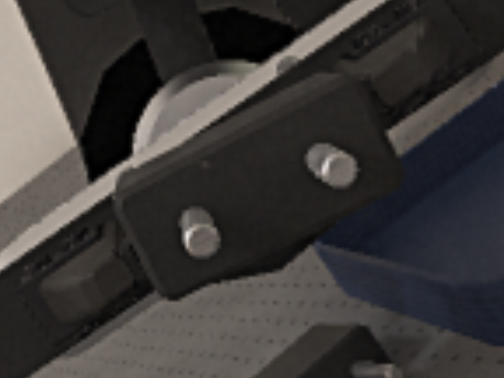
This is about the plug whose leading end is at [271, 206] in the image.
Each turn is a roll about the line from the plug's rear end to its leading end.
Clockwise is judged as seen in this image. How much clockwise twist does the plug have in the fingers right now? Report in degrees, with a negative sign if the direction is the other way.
8
